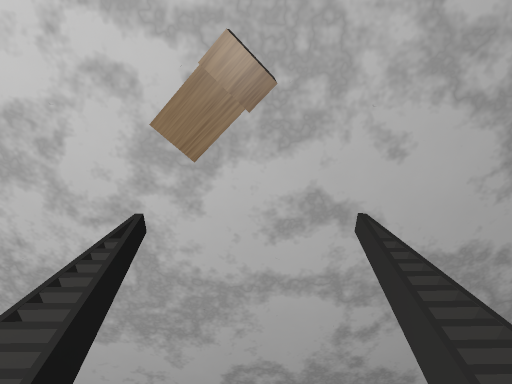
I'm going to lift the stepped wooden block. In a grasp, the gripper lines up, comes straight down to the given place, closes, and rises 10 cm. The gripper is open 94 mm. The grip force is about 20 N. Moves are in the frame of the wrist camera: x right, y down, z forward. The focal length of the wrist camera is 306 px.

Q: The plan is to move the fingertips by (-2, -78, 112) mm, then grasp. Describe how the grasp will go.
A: It slips out as the fingers close.
